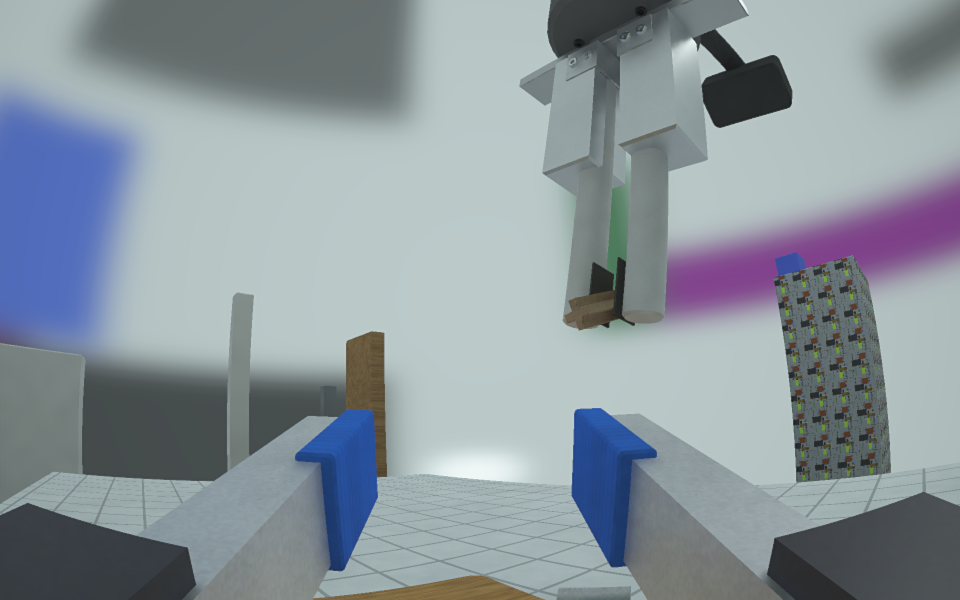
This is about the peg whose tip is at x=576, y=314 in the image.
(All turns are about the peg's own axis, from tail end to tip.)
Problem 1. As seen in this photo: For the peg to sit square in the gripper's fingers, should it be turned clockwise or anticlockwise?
Clockwise
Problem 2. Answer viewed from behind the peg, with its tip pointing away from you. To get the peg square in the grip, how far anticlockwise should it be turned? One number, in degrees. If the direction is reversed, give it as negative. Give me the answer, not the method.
13.5
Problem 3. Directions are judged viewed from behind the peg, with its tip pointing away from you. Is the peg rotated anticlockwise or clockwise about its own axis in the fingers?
Clockwise
